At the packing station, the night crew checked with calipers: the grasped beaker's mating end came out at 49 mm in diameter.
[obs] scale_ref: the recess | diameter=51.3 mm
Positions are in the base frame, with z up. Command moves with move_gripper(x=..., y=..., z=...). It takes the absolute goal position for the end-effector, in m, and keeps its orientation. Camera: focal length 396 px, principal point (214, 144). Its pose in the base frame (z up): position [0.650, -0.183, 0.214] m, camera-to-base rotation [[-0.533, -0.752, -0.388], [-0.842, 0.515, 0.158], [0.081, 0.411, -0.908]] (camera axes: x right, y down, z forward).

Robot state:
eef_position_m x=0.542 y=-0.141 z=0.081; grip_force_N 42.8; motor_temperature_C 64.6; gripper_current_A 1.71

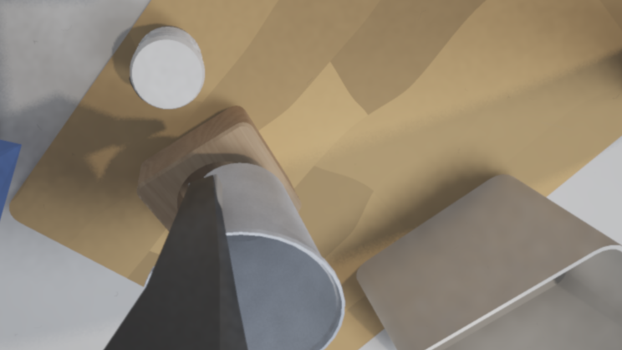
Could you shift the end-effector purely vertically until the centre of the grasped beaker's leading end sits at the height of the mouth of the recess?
move_gripper(x=0.542, y=-0.141, z=0.067)
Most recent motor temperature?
64.6 C
